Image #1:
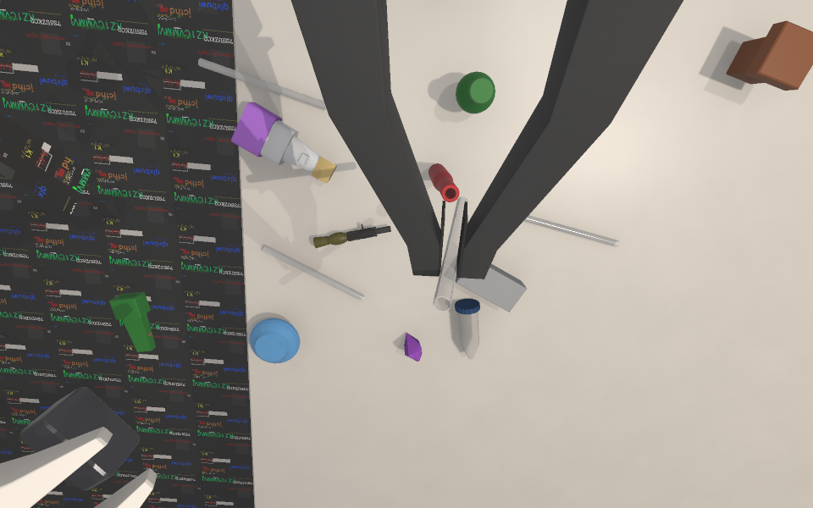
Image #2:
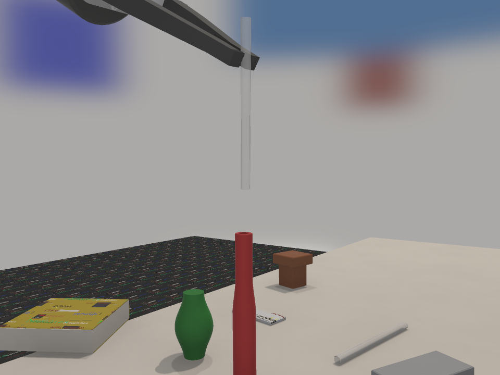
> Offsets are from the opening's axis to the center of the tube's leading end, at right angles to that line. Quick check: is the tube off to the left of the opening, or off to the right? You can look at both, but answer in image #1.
It's off to the right.
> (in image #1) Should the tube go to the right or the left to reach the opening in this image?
The left
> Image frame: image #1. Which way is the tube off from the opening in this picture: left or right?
right
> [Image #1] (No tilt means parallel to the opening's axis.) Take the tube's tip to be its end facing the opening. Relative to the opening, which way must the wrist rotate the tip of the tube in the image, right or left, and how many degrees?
Left, 11.4 degrees
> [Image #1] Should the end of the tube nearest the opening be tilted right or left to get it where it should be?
left
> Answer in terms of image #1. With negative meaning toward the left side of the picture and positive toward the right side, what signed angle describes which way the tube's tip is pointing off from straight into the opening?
+11.4°
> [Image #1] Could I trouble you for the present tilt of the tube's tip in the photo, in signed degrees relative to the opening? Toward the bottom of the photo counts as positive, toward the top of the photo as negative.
-7.7°
